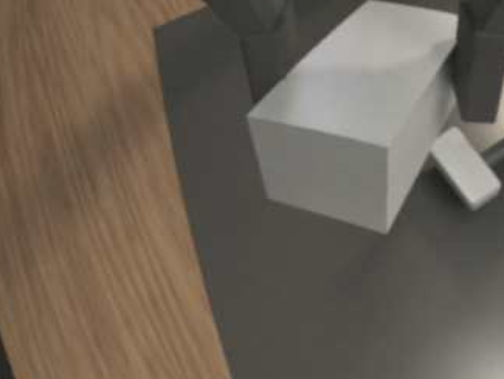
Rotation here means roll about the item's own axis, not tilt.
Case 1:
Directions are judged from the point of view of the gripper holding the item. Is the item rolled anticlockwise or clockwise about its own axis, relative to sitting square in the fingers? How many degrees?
23° clockwise
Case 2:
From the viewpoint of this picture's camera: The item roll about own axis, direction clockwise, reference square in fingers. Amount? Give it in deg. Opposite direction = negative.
23
